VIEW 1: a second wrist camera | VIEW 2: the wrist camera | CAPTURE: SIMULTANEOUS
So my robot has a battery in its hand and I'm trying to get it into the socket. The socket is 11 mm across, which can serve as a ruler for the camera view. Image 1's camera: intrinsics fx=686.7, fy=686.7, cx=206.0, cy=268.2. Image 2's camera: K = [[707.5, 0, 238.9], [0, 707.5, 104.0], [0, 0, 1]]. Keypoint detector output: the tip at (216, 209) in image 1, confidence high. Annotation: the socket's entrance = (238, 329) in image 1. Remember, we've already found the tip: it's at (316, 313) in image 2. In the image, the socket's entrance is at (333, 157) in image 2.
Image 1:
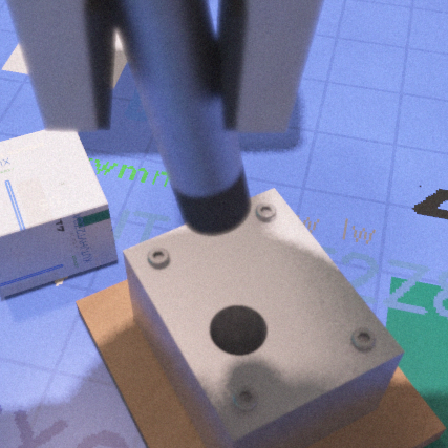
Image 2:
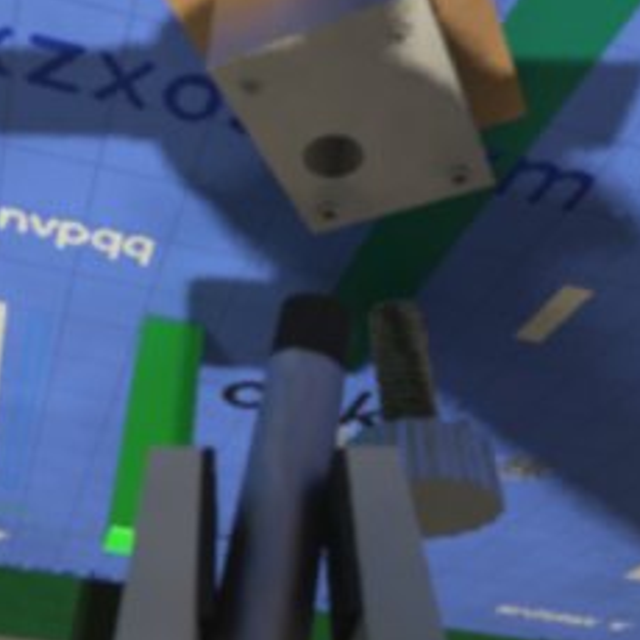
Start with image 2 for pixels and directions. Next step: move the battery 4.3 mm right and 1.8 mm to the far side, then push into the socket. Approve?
No. Swing the battery's rear end 11 degrees right, pivoting on its tip. Then make that move, and slide it straight in.

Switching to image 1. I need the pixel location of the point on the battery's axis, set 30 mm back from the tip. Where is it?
(170, 43)

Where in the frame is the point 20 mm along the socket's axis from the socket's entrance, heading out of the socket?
(243, 267)

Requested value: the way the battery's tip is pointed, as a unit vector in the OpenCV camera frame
[0.19, 0.56, 0.81]

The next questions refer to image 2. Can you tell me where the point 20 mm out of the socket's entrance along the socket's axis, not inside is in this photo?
(340, 245)

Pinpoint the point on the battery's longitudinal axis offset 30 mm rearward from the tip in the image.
(276, 540)

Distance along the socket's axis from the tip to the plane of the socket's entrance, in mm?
33.4 mm

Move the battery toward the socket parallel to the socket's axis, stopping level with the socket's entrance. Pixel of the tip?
(309, 151)

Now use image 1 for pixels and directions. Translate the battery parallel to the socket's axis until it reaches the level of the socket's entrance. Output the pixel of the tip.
(214, 324)

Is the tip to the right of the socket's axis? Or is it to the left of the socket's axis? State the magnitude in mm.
left, 4.5 mm

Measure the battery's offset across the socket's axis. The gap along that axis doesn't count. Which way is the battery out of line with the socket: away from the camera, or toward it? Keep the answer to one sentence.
It is out of line away from the camera.

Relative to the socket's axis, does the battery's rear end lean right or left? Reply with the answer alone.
left
